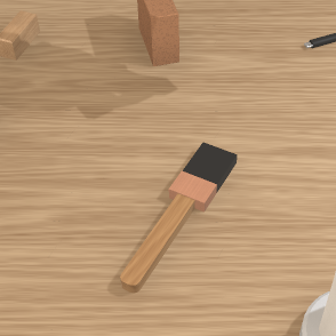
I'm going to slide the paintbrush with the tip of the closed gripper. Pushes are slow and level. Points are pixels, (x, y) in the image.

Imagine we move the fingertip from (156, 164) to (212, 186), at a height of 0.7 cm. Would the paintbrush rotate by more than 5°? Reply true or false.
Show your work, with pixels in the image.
In the image, it goes mostly right.
The center of mass is at (184, 203).
The push's line passes above the center of mass.
Pushing right, above the center of mass, turns it clockwise.
Answer: true
